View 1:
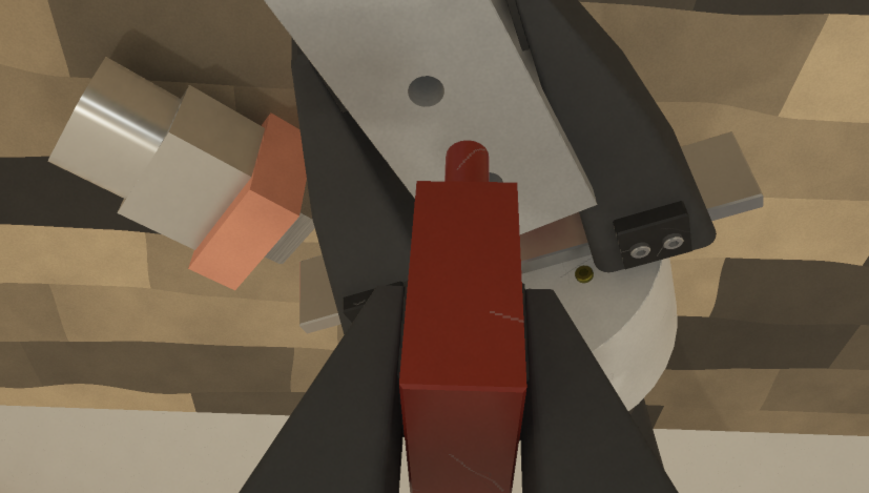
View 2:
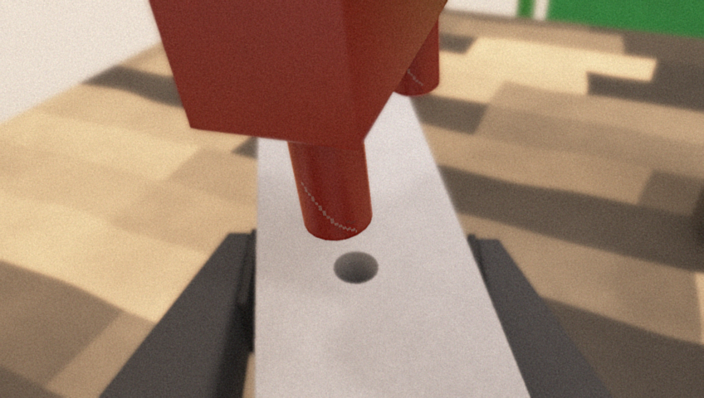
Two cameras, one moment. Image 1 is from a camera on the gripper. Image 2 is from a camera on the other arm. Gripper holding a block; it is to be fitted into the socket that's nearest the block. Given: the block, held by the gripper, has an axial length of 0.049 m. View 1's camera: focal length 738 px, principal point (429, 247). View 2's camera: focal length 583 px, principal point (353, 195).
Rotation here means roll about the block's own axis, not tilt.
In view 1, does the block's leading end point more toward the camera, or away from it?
away
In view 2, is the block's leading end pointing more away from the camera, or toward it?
away
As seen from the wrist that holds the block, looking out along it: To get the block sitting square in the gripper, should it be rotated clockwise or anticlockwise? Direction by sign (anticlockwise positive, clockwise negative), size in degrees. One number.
0.0
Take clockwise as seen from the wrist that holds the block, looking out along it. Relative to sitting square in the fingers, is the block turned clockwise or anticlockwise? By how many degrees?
0.0°
